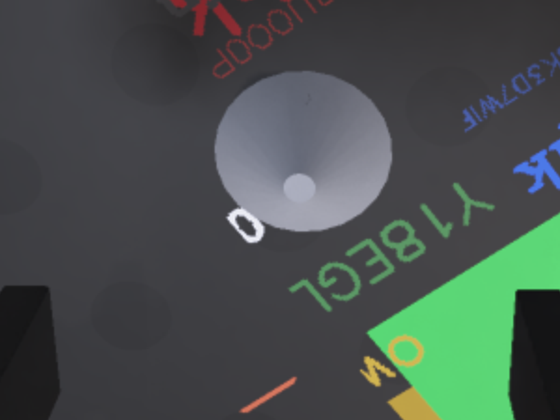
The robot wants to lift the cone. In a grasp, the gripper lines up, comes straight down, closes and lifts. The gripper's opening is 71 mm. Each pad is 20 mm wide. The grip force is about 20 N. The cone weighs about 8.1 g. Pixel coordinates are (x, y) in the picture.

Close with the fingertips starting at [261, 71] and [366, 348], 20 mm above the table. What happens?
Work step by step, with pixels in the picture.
Way in: clear.
Between the pads: nothing. They close 4 mm short of it.
Answer: The fingers miss it, and close on air.
